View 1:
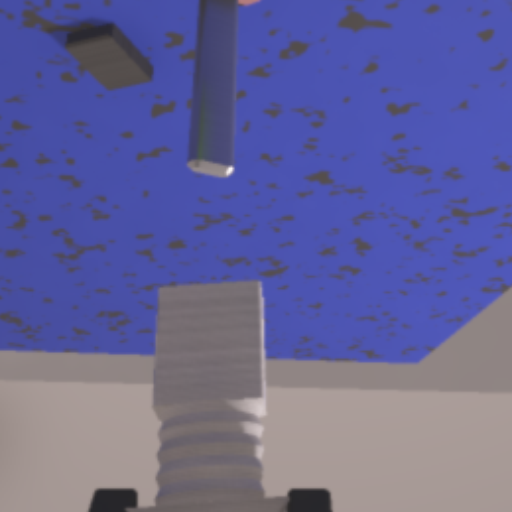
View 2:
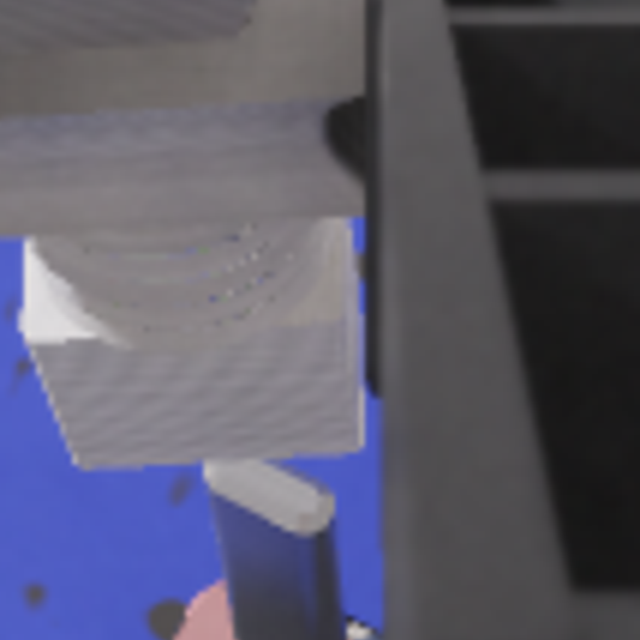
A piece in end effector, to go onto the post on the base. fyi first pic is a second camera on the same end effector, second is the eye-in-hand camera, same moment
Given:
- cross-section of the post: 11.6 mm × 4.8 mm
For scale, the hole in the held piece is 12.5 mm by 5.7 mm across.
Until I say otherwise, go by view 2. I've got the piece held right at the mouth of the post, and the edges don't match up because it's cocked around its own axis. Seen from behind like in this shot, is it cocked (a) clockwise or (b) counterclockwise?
b
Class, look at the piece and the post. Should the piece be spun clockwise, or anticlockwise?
clockwise
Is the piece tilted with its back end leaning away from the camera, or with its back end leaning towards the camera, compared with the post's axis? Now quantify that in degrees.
0.9 degrees towards
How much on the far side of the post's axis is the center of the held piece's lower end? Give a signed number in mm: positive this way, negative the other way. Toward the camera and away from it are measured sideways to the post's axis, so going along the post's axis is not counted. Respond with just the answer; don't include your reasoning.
-3.5
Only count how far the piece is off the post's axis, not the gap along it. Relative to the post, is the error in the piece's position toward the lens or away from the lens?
Toward the lens
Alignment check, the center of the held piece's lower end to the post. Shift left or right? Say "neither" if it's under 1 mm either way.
Right
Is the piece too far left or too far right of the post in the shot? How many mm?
Left, 2.5 mm
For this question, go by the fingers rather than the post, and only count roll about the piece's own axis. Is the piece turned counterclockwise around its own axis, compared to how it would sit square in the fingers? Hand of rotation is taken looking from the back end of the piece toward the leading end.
Yes
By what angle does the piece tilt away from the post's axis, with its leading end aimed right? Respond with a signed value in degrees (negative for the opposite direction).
2.2
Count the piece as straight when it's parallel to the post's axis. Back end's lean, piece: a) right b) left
b
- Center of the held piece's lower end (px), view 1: (212, 294)
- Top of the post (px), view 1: (210, 172)
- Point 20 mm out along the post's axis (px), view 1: (206, 258)
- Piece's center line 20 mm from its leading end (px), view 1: (211, 403)
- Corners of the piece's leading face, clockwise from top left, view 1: (157, 285), (260, 278), (262, 302), (166, 309)
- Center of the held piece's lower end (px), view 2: (218, 370)
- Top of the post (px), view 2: (268, 481)
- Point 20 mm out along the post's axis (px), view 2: (253, 373)
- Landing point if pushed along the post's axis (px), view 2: (244, 527)
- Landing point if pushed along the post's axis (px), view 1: (217, 164)
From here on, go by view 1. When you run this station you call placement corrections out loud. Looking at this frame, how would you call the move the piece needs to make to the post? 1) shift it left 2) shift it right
1
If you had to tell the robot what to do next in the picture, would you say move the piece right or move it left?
I'd say move it left.
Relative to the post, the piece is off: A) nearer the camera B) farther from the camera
A
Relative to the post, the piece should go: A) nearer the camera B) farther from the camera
B
